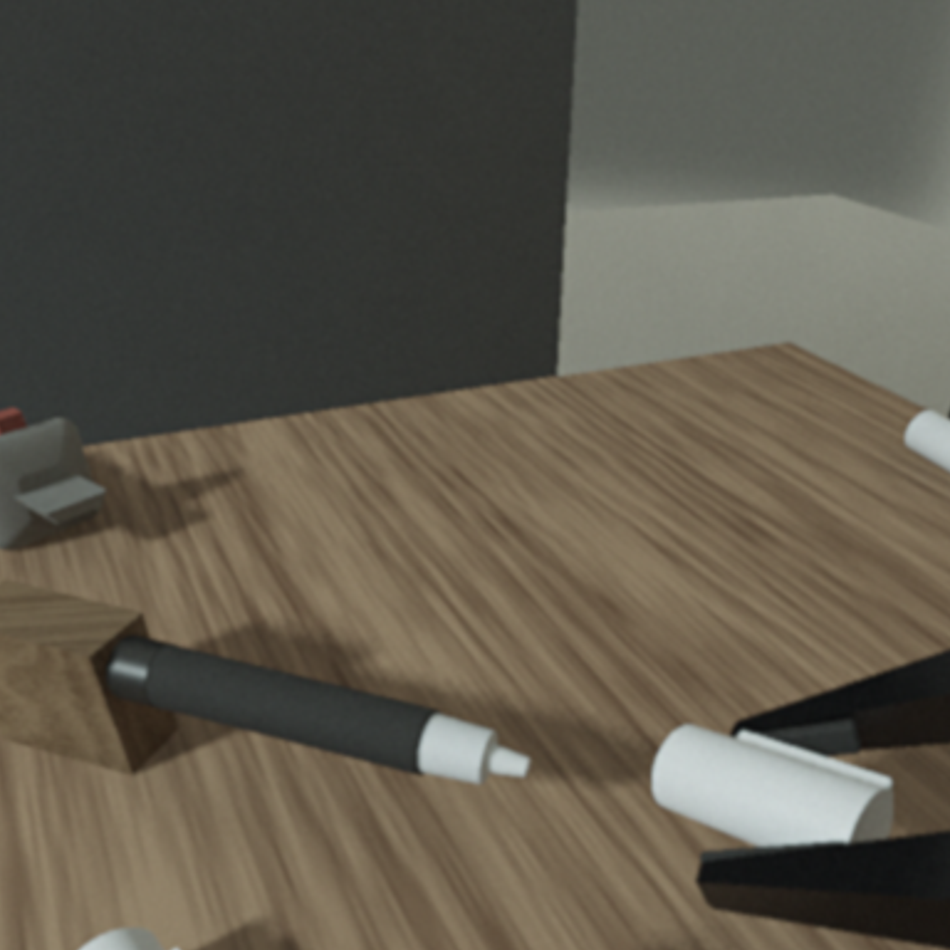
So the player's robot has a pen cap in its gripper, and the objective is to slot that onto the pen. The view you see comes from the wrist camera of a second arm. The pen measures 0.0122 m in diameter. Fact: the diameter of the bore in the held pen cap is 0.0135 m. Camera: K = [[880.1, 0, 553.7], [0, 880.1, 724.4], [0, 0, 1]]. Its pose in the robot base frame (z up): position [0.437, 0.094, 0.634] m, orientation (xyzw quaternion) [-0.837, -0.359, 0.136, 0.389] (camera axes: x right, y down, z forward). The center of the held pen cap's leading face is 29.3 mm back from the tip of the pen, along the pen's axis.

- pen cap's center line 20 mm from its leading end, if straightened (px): (787, 792)
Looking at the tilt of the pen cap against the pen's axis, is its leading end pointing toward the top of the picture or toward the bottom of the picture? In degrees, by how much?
6.4° up
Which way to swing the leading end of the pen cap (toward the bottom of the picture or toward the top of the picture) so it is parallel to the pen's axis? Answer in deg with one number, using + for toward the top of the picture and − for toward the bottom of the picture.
-6.4
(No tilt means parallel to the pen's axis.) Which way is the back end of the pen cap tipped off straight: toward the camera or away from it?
The back end is tipped toward the camera.
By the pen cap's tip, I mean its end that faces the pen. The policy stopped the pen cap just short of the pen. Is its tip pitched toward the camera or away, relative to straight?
Its tip is pitched away from the camera.
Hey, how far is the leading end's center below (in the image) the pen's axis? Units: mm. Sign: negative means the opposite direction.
-7
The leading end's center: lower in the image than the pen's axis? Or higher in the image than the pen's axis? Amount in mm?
7 mm higher
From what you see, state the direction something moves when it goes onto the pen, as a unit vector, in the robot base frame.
[-0.88, -0.47, 0.00]
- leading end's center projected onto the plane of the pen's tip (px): (528, 729)
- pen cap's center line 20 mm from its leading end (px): (773, 801)
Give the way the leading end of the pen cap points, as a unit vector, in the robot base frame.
[-0.96, -0.02, -0.26]
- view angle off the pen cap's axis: 57.9°
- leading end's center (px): (678, 765)
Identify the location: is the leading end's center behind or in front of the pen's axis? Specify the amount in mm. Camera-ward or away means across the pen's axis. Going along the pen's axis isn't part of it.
Hard to tell from this view: somewhere between 10 mm in front and 0 mm. I'd look again from closer, or from another side.
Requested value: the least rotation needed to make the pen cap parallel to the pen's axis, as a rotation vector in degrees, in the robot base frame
[-7, 14, 26]
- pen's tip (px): (527, 767)
